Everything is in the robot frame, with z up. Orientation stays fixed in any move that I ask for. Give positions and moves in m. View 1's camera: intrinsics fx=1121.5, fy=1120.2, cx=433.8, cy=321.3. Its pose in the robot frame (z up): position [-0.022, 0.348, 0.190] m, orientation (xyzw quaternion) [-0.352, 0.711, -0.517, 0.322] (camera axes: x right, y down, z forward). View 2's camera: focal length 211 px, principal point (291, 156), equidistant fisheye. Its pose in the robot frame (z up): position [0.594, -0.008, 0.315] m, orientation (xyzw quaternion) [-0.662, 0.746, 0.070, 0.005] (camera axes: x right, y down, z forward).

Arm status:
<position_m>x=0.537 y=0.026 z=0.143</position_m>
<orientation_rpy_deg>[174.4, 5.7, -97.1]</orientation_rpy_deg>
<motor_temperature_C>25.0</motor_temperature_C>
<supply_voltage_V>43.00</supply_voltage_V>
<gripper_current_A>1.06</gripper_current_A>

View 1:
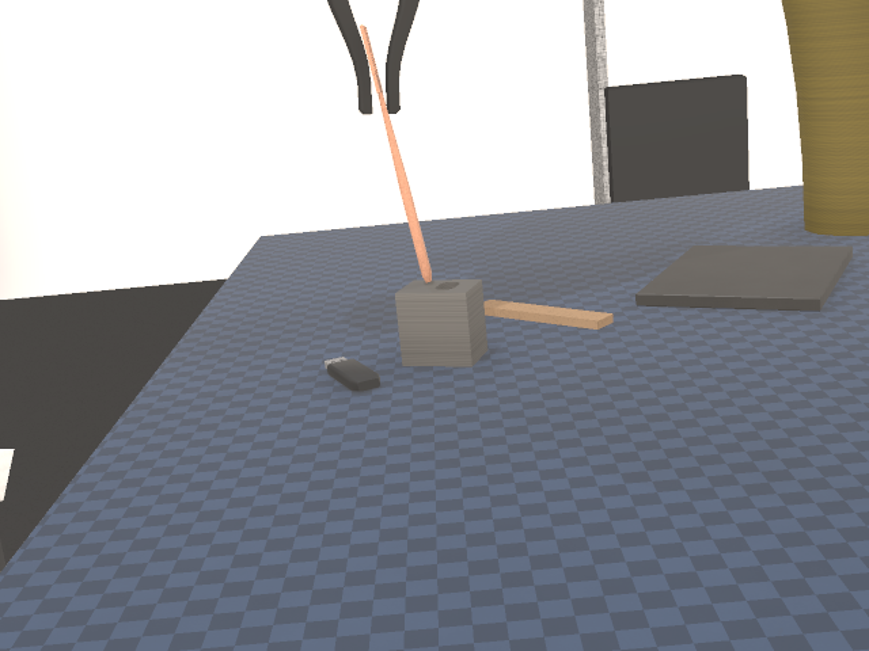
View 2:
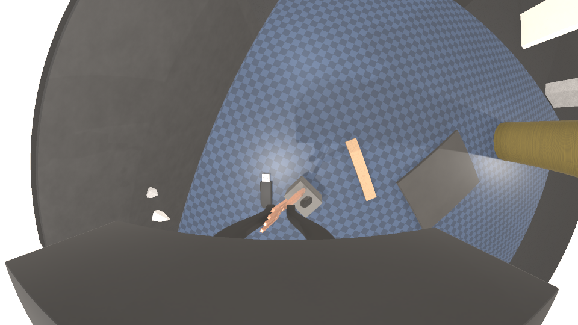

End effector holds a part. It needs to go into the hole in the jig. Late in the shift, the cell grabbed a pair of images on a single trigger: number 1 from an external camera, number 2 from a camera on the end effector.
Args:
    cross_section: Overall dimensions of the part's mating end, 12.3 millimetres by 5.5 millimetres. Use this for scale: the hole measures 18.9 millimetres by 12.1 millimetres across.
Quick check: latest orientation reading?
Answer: [174.4, 5.7, -97.1]
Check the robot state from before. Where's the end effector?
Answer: x=0.537 y=0.026 z=0.143
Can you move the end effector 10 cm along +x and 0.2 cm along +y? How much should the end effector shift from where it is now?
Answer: x=0.100 y=0.002 z=0.000
